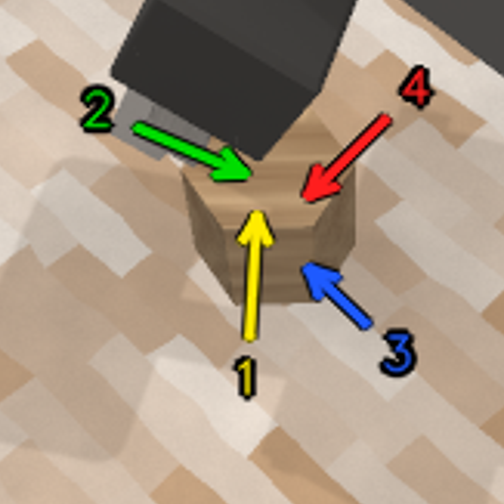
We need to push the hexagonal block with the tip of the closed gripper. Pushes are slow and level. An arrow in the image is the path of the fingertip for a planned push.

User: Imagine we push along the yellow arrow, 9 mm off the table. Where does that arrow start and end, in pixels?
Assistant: From [249, 336] to [256, 216]

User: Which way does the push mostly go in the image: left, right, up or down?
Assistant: up

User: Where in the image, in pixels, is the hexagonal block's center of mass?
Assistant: [271, 207]

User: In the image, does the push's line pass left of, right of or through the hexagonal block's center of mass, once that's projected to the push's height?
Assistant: Left of it

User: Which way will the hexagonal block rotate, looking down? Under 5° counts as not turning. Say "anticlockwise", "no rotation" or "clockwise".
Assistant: clockwise
